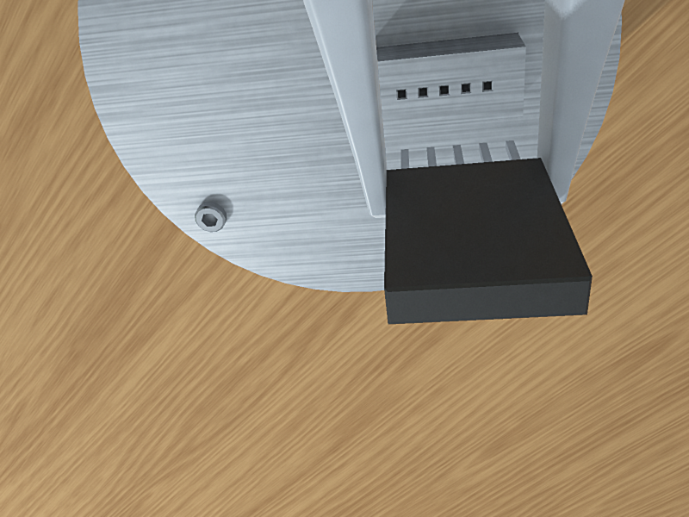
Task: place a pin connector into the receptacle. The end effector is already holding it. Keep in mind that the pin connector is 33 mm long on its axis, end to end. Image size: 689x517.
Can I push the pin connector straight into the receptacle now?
Yes. It's lined up and straight, so guide it straight in.
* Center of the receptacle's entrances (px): [444, 90]
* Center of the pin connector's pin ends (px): [456, 148]
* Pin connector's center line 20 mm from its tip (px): [471, 227]
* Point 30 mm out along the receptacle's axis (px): [460, 175]
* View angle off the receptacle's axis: 20.7°
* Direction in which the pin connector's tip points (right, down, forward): [0.06, -0.58, 0.82]
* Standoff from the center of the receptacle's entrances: 22.3 mm
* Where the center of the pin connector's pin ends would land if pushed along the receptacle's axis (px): [445, 90]
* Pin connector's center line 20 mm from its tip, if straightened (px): [472, 227]
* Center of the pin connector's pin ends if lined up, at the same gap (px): [455, 149]
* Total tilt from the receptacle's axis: 0.1°
